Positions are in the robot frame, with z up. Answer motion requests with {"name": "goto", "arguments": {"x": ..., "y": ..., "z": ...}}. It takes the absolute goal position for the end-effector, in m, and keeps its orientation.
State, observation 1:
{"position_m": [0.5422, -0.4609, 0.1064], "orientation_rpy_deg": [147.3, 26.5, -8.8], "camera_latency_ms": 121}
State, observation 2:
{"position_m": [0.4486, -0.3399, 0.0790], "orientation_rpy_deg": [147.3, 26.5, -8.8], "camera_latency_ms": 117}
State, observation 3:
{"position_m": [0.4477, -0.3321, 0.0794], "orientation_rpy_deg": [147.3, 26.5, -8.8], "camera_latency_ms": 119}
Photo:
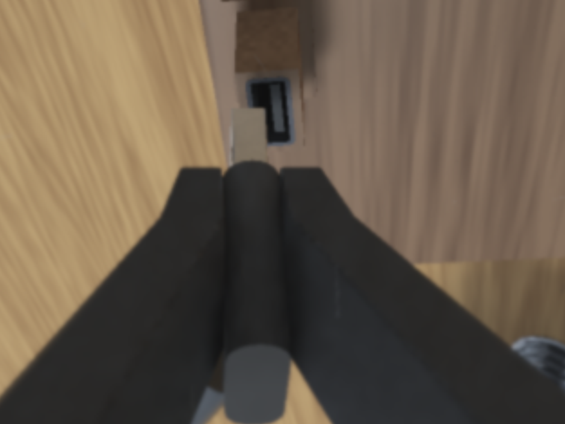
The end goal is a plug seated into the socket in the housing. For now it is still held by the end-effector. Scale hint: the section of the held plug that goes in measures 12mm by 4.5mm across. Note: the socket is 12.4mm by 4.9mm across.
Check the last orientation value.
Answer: [147.3, 26.5, -8.8]
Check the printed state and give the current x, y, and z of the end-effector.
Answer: [0.4477, -0.3321, 0.0794]
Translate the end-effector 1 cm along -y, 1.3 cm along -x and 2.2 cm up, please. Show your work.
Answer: Now at [0.4477, -0.3321, 0.0794]
Move by [-0.0130, -0.0100, 0.0220]
x: 0.4477 - 0.0130 = 0.4347
y: -0.3321 - 0.0100 = -0.3421
z: 0.0794 + 0.0220 = 0.1014
So: {"name": "goto", "arguments": {"x": 0.4347, "y": -0.3421, "z": 0.1014}}
